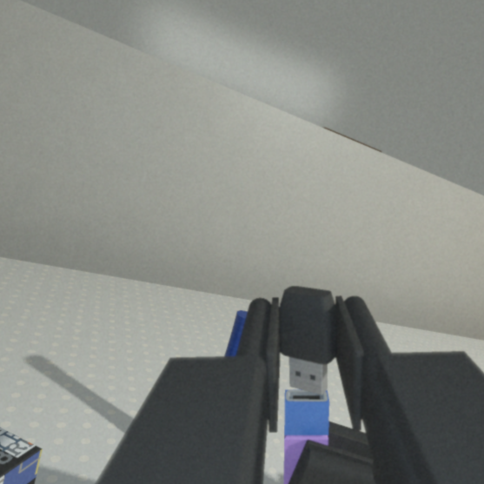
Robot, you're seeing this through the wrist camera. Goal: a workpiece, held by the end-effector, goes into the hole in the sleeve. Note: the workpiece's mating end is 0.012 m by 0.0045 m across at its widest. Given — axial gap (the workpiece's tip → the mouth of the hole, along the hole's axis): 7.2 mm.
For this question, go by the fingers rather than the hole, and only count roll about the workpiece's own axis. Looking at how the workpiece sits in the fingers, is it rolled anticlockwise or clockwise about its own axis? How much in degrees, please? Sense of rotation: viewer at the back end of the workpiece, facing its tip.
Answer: Clockwise, 28 degrees

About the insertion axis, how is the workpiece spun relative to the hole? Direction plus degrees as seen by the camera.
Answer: CW 28°

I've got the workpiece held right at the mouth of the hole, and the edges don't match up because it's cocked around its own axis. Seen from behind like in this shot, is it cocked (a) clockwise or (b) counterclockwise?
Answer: a

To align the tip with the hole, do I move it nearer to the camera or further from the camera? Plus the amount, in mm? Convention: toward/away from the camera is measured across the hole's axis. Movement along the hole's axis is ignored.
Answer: Further, 7.1 mm

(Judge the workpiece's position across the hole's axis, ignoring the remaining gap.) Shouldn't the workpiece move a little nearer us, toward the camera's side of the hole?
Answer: No

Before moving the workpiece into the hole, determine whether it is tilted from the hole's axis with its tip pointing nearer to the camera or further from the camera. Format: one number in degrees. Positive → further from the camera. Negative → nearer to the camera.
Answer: 1

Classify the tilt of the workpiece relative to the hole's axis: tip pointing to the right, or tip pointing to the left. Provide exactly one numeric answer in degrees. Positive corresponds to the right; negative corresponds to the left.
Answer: 2

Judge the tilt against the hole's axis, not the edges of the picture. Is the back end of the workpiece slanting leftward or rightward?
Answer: It slants leftward.

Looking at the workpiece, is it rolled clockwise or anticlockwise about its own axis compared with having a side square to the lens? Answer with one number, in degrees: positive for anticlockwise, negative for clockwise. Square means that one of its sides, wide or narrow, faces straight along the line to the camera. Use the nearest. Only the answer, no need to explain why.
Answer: -26
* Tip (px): [308, 387]
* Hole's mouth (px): [306, 395]
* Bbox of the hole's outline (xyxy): [289, 391, 324, 399]
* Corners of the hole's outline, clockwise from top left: [289, 391], [323, 392], [324, 399], [289, 399]
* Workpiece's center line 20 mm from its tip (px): [307, 331]
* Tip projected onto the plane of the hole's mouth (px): [307, 407]
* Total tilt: 2 degrees
